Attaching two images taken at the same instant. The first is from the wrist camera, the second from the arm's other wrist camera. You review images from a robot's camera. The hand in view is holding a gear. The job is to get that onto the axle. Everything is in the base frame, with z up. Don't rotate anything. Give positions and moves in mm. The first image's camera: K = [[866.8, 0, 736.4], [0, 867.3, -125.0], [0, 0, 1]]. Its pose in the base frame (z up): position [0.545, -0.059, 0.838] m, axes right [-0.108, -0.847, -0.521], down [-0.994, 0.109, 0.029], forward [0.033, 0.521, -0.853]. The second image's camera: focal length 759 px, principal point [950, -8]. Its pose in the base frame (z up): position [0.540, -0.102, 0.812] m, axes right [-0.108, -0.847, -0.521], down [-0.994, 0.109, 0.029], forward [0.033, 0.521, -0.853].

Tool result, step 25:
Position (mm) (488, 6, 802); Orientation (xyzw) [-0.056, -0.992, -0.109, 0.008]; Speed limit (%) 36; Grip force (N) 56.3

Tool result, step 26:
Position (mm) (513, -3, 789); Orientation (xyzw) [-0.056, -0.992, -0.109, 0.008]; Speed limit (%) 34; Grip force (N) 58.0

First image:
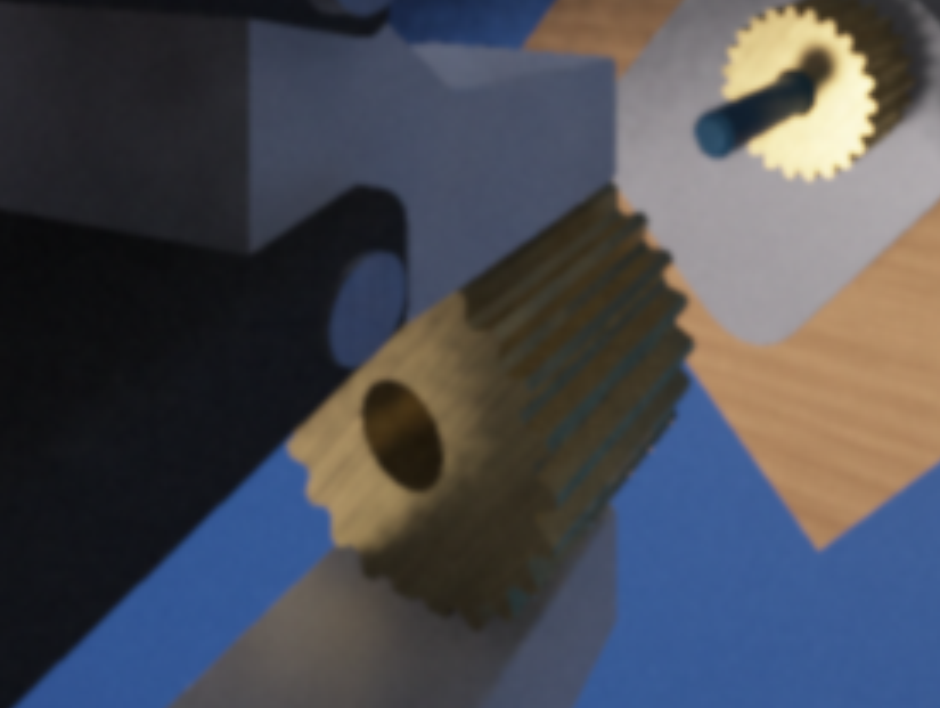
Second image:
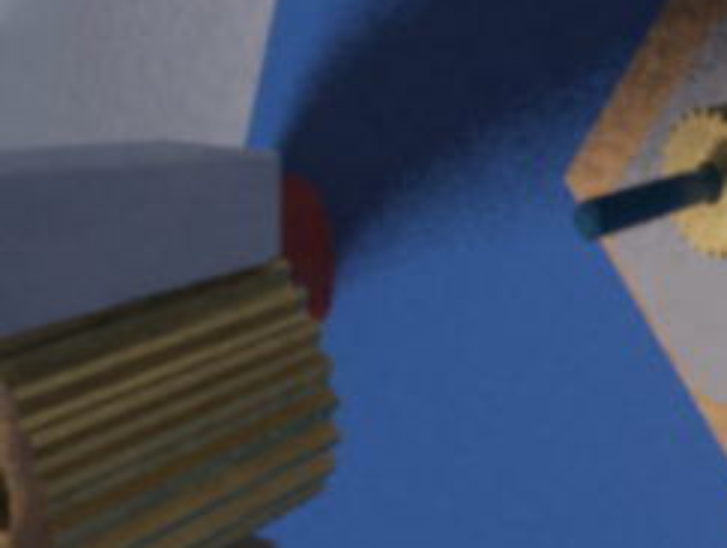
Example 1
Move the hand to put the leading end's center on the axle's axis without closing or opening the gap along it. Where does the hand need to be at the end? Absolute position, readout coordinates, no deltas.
(515, 7, 789)
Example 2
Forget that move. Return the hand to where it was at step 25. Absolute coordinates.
(488, 6, 802)
